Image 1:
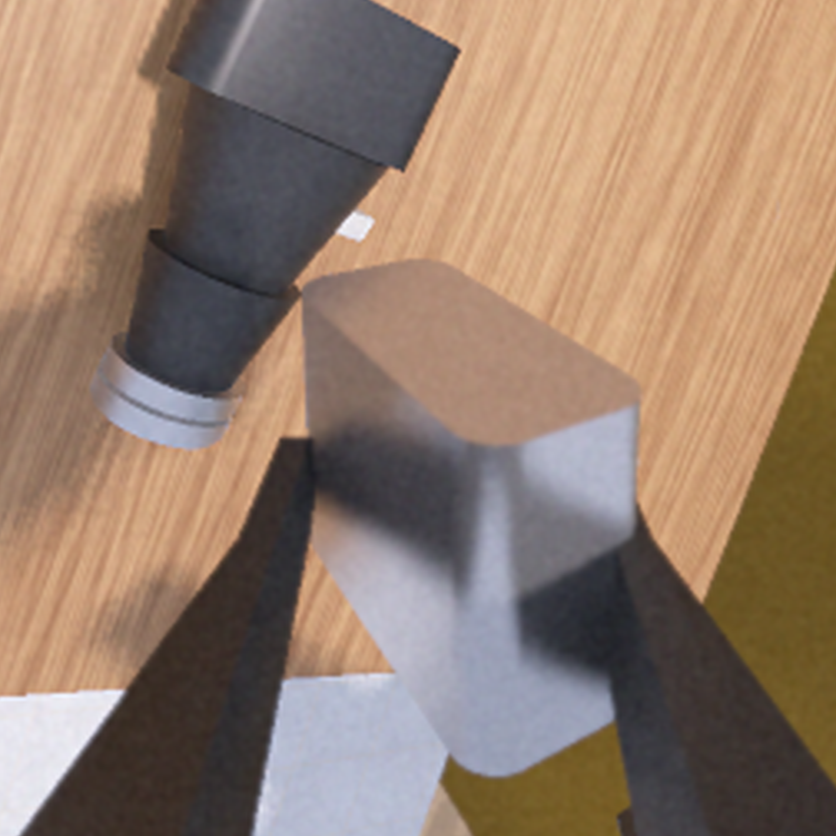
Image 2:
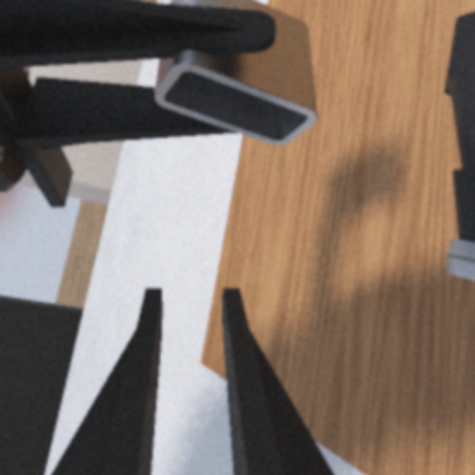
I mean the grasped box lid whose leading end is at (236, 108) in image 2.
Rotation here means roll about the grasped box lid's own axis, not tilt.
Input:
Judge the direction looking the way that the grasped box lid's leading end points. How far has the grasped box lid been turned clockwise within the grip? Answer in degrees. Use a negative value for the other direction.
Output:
-30
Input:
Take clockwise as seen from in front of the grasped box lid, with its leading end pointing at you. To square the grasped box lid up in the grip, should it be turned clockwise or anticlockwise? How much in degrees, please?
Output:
anticlockwise, 30°
